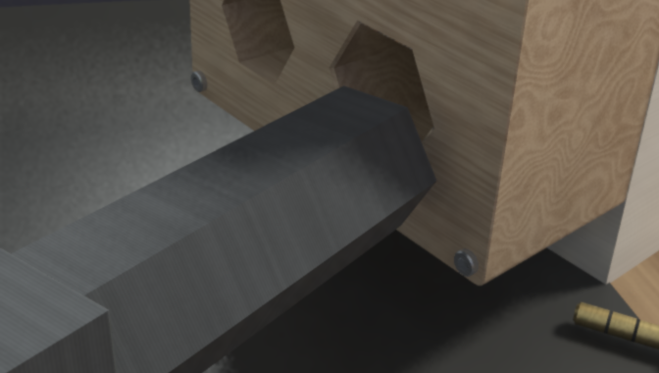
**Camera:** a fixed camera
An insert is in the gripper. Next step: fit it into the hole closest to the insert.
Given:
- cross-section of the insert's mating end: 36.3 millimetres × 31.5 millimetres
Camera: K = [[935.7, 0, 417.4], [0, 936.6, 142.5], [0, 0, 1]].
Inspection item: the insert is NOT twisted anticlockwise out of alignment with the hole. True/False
False
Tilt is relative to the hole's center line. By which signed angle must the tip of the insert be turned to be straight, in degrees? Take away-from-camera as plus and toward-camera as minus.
-10°
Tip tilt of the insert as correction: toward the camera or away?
As correction, the tip should be tilted 10° toward the camera.
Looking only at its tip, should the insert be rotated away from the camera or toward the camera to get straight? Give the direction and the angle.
Toward the camera, 10°
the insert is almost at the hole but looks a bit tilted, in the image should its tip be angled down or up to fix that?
its tip should be angled down.
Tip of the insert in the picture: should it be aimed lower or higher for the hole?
lower
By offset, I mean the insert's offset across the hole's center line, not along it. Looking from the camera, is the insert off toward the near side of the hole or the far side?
Near side
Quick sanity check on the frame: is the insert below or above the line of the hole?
Below
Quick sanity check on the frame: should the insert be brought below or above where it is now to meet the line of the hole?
Above
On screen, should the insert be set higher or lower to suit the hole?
higher
